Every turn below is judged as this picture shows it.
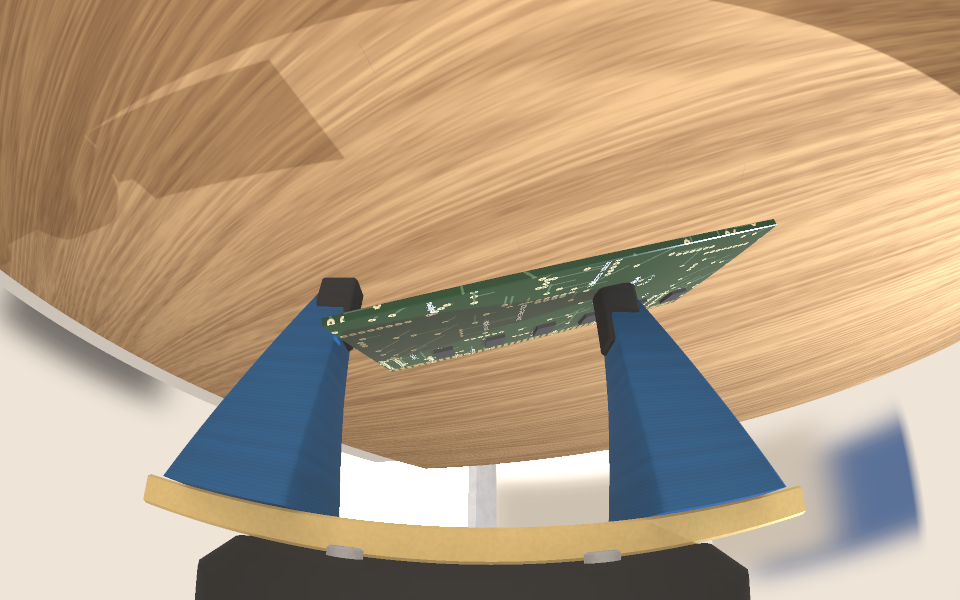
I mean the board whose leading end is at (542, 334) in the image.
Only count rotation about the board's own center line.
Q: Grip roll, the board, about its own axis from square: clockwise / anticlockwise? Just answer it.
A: Anticlockwise

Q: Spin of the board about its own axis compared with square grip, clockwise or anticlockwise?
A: Anticlockwise

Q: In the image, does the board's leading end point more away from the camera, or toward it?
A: Away
